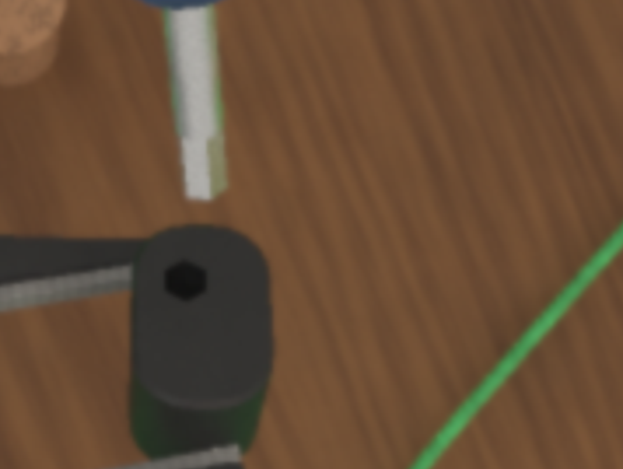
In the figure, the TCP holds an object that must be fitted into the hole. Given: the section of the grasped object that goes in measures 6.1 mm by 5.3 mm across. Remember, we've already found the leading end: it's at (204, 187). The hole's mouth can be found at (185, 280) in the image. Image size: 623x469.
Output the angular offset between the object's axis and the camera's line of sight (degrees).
52 degrees
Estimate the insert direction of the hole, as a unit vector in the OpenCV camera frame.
[-0.02, 0.51, 0.86]
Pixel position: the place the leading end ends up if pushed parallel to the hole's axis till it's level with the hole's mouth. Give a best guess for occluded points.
(194, 276)
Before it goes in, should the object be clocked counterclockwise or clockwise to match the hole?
clockwise
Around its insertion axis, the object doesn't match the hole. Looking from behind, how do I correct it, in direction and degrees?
Clockwise by 16°
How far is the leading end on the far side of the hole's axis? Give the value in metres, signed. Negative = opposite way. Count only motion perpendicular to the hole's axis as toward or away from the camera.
0.0009
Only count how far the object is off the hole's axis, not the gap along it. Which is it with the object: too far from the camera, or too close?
Too far from the camera, 0.9 mm.
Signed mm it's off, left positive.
-1.2 mm
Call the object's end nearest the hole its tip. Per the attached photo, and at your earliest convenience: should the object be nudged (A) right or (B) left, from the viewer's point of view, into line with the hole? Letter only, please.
B
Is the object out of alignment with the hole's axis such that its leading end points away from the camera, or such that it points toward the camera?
Toward
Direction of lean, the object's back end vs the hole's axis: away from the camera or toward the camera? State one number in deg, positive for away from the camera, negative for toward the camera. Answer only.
20
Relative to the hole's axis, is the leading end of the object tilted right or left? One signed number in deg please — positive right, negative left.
9
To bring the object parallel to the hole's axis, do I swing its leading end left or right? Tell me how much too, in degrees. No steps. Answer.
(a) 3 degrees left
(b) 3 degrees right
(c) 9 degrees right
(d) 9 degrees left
d
